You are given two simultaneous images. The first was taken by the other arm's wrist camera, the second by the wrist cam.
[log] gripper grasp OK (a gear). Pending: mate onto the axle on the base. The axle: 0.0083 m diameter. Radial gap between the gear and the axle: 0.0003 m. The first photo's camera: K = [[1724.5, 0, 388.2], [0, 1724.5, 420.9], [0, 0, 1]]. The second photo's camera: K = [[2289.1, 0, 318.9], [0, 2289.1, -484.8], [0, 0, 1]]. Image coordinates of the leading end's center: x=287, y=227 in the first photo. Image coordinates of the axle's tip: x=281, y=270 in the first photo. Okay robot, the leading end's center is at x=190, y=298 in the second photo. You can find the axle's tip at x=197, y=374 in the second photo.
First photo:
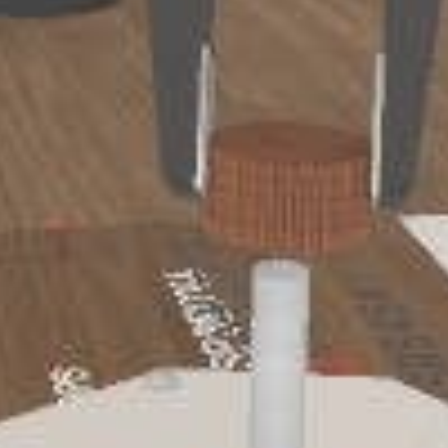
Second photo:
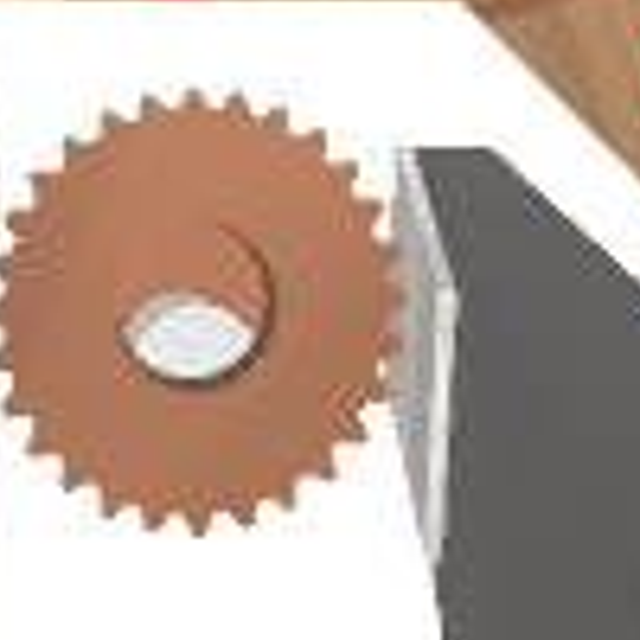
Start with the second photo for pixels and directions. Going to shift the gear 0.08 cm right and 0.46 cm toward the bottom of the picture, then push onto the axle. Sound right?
Yes. It's already straight, so go ahead.
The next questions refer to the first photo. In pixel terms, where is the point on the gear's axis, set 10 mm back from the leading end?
x=290, y=158
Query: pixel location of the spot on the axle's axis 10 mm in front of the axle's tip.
x=283, y=204
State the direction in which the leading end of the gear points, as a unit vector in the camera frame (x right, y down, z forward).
[-0.06, 0.91, 0.41]
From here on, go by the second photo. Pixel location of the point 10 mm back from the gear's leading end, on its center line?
x=195, y=304
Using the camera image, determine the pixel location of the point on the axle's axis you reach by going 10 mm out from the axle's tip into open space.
x=204, y=382
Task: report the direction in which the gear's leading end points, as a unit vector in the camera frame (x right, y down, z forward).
[-0.08, 0.29, 0.95]
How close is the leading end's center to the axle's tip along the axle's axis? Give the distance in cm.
0.82 cm
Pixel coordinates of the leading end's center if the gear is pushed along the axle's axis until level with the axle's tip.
x=185, y=296
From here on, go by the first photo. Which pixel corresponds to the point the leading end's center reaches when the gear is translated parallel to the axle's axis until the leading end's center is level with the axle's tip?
x=285, y=281
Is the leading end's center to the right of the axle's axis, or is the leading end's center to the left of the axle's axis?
right
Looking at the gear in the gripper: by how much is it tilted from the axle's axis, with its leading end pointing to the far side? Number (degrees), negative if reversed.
-1.0
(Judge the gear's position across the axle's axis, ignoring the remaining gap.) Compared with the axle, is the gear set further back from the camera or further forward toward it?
Further forward
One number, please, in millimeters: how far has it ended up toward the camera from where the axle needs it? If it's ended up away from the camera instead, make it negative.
+4.6 mm
